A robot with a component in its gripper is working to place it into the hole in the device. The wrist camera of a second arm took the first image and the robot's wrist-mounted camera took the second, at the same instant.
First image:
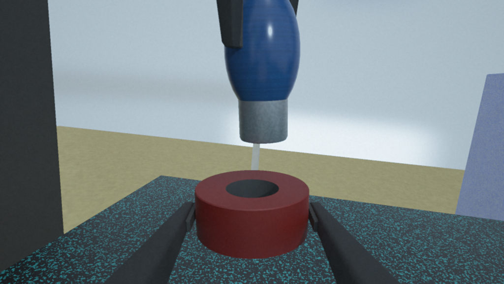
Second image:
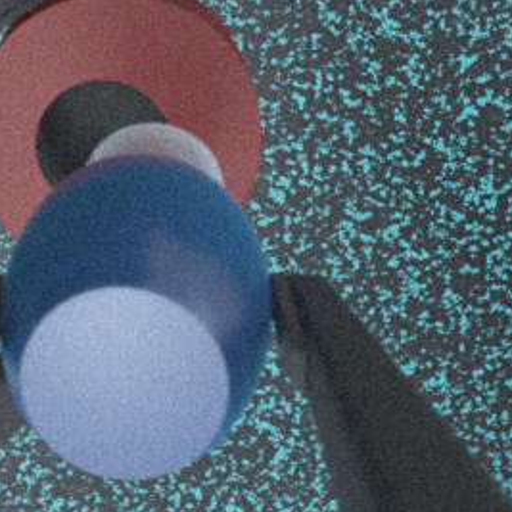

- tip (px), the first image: [263, 138]
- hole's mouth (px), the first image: [252, 187]
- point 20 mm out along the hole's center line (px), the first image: [252, 144]
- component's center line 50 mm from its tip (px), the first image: [261, 24]
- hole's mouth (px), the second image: [102, 146]
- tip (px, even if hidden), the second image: [153, 189]
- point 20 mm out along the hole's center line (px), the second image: [97, 184]
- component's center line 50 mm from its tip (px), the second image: [130, 341]
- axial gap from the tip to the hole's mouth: 21.6 mm
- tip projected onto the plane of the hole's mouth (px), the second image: [153, 147]
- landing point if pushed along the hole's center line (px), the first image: [263, 182]

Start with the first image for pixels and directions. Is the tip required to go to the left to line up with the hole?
yes

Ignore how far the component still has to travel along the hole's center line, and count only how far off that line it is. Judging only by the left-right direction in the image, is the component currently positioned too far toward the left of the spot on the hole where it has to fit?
No

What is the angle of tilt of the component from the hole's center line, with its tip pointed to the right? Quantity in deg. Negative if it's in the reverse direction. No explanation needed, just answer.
+1

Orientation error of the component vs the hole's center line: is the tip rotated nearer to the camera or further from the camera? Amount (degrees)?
further, 3°

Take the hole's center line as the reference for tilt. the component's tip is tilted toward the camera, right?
no

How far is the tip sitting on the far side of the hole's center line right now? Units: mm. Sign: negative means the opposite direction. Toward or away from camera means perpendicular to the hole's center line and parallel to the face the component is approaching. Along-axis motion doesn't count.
+7.3

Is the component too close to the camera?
No.
